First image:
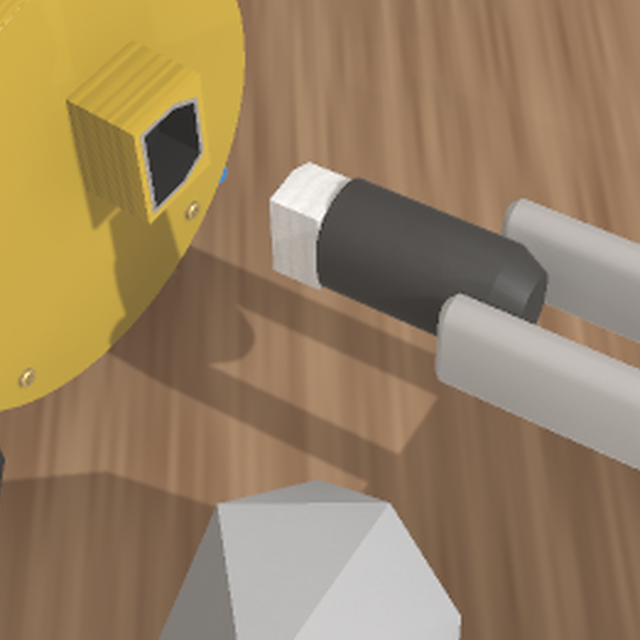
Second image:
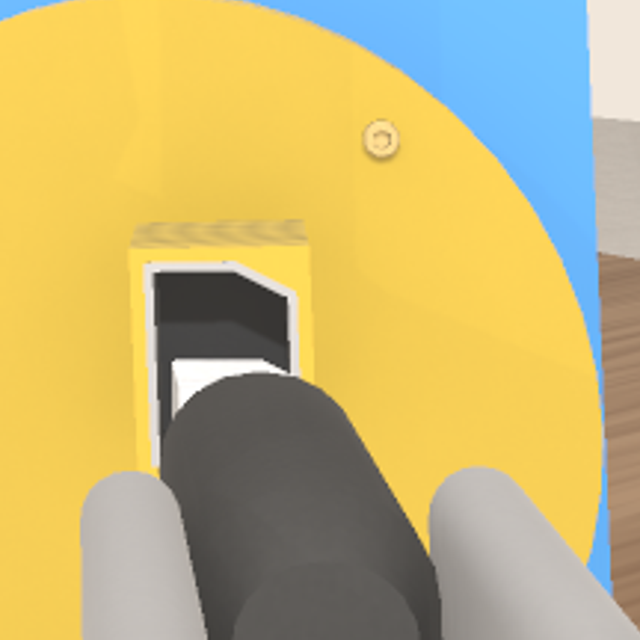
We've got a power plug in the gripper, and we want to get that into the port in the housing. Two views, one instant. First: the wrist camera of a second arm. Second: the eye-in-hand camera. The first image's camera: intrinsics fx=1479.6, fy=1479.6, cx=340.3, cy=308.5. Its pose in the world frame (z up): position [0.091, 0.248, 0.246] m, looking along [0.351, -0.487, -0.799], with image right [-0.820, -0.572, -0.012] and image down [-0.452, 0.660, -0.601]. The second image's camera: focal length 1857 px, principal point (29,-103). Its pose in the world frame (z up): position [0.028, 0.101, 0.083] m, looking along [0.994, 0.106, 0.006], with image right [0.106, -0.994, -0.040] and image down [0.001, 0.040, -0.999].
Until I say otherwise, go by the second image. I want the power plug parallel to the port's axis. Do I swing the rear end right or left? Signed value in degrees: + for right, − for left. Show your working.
Tip at (248,464)
30 mm back along its center line: (287,574)
If it were straight, that would be at (252,577)
The difference has a component of 35.3 px right
At about 12.51 px/mm, that's 35.3 / 12.51 = 2.8 mm
Its rear end leans asin(2.8 / 30) = 5° that way, so its tip points left
Answer: -5
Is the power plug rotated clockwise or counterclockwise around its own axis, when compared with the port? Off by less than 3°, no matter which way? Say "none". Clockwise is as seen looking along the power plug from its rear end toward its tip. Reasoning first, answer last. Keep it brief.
Across its tip, its midline runs from (173,465) to (323,463)
Matched to the port, that would run from (173,467) to (323,462)
So it's rolled about 1° clockwise
Answer: none
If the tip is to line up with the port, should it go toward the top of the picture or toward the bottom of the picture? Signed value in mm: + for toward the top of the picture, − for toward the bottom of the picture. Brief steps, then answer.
Tip at (248,464), port at (223,363)
Gap along the axis ≈ 26.5 mm
Pushed straight in, it lands at (245,392)
Its miss has a component of 28.1 px toward the bottom of the picture
Scale that way ≈ 9.01 px/mm
Offset = 28.1 / 9.01 = 3.1 mm
Answer: 3.1
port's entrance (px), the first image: (174,150)
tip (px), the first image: (290,211)
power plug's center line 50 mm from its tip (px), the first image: (524,310)
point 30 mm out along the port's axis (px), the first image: (297,215)
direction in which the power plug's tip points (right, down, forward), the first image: [-0.87, -0.38, 0.31]
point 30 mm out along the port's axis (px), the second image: (222,442)
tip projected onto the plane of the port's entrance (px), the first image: (183,154)
